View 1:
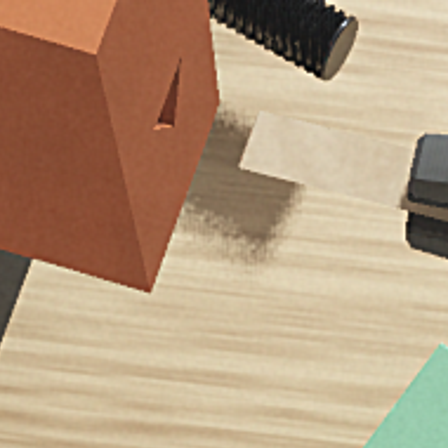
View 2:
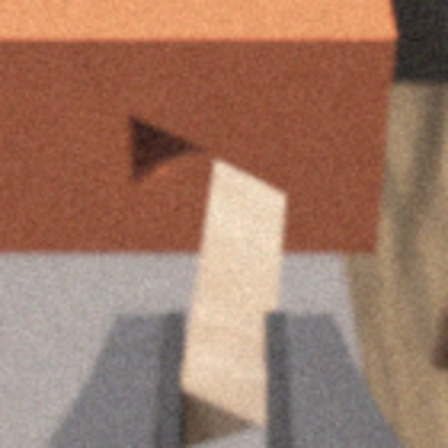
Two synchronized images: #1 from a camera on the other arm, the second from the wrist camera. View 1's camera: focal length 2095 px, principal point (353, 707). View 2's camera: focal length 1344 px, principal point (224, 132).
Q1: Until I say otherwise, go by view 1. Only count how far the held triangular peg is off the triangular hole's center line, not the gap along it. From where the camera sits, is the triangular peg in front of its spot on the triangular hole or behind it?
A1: behind

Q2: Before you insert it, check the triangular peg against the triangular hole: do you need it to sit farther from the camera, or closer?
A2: Closer

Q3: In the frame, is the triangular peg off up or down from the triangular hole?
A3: down

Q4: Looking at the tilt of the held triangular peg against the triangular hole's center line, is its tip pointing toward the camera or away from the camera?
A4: Away

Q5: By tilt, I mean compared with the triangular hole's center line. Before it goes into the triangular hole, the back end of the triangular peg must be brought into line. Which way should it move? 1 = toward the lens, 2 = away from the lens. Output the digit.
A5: 2
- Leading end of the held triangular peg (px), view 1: (250, 147)
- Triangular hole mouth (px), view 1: (170, 103)
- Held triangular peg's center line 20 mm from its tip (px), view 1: (400, 186)
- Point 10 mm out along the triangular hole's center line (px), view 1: (247, 126)
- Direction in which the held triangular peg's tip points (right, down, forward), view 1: [-0.95, -0.28, 0.15]
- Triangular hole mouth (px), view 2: (156, 151)
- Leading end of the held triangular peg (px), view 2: (239, 191)
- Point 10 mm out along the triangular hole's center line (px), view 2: (152, 207)
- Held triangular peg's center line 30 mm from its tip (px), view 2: (212, 404)
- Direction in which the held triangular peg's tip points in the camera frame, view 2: [0.09, -0.58, 0.81]
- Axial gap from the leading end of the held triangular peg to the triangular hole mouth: 9.4 mm
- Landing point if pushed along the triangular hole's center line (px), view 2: (238, 139)
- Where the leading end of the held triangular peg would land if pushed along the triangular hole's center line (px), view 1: (180, 127)
